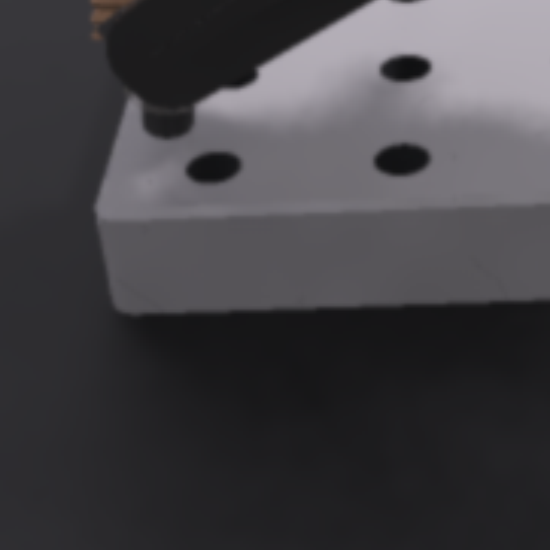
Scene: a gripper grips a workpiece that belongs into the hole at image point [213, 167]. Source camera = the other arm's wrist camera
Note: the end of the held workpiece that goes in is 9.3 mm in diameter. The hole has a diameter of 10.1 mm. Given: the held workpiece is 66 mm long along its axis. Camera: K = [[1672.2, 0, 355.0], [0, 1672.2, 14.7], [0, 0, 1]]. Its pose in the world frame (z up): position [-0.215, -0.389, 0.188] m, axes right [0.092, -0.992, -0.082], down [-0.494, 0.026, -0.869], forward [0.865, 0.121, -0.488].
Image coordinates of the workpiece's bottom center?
(168, 124)
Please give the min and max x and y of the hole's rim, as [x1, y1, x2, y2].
[185, 151, 242, 184]
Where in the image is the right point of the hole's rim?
(242, 162)
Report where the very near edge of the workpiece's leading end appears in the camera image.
(169, 139)
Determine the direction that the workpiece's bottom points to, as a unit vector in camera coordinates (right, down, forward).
[-0.04, 0.85, 0.53]
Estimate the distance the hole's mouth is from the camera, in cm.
29.8 cm
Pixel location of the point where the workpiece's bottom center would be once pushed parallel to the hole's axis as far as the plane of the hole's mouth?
(171, 146)
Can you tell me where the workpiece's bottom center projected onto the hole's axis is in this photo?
(210, 145)
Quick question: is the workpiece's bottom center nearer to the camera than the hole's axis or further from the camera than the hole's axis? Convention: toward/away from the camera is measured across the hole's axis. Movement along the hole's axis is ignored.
Further
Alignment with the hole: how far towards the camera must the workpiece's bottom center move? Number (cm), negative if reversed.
0.9
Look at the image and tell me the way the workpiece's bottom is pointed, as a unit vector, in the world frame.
[0.03, 0.13, -0.99]
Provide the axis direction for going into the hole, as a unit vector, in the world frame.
[0.00, 0.00, -1.00]
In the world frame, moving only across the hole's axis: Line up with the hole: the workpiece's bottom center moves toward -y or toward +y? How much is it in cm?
0.9 cm -y
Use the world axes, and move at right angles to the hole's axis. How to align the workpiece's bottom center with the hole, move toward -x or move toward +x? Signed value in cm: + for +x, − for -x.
-0.7
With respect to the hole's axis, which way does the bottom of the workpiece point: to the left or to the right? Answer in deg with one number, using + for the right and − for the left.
-7
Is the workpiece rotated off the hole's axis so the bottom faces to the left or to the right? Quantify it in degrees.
7° left
